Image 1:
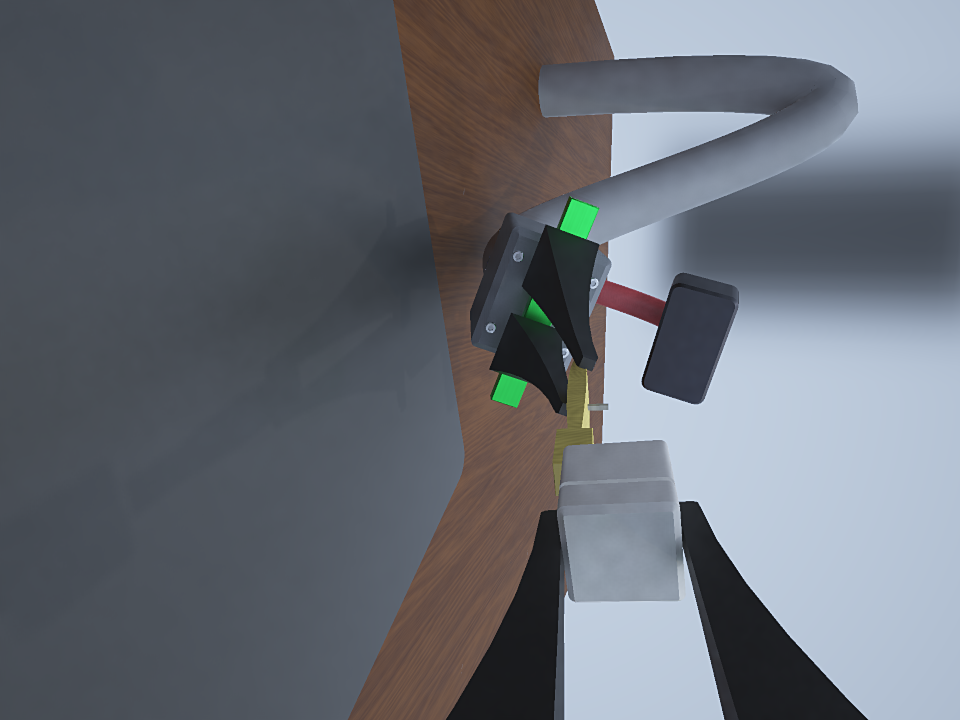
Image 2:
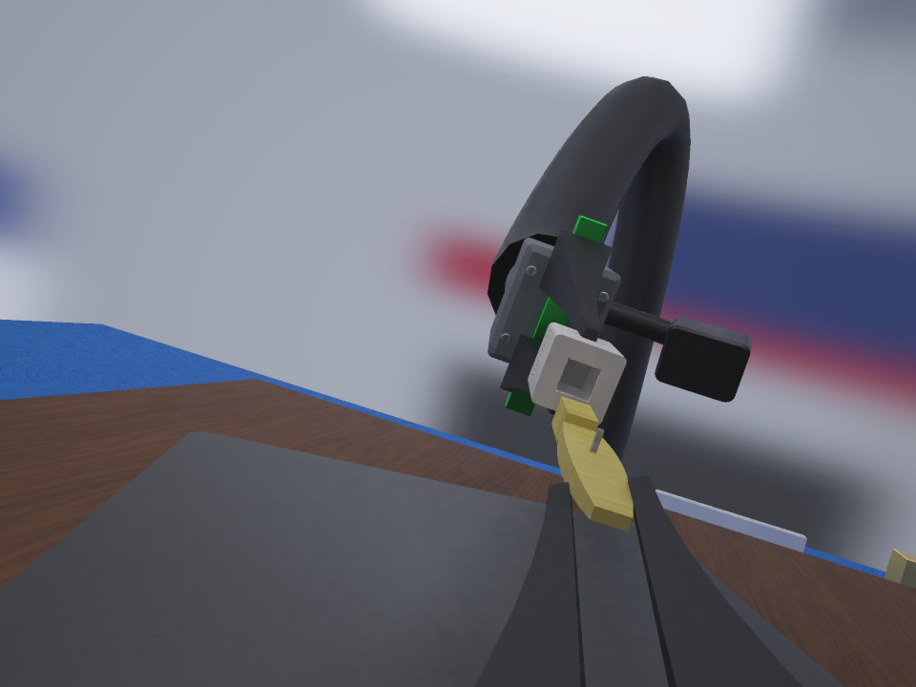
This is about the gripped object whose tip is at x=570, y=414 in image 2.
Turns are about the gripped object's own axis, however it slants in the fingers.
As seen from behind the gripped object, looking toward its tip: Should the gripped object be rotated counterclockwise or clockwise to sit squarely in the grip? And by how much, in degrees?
26° counterclockwise

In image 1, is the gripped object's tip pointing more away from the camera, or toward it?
toward

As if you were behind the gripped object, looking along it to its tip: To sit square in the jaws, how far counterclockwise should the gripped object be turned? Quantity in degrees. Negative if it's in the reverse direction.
26

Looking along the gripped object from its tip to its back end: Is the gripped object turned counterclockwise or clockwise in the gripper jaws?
counterclockwise

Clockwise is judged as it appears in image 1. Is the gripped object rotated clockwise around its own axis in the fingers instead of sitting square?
no
